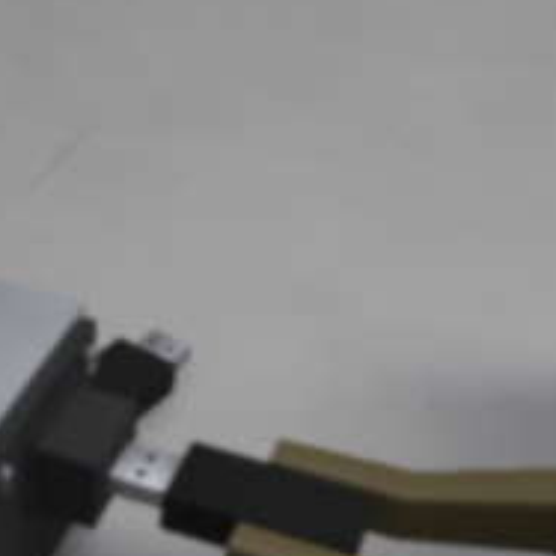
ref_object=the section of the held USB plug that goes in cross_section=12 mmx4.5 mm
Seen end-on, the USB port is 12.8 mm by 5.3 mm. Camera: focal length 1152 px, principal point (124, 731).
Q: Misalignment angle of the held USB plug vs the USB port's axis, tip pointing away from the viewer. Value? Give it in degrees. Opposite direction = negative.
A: 0
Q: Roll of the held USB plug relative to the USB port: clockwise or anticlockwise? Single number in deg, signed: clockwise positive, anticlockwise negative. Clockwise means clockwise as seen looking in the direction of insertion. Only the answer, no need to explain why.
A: 0
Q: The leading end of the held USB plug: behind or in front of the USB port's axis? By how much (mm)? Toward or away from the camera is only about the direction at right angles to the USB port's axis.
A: Can't tell exactly from this view: somewhere between 2.0 mm in front and 9.0 mm behind. I'd look again from closer, or from another side.
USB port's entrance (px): (116, 466)
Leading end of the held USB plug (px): (117, 466)
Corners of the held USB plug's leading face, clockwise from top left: (129, 440), (127, 458), (106, 493), (107, 475)
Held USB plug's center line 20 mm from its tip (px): (213, 495)
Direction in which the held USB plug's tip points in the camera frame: [-0.93, -0.32, 0.16]
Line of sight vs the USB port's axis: 76°
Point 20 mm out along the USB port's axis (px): (213, 494)
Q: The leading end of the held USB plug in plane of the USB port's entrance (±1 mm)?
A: Yes
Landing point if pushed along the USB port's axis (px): (116, 466)
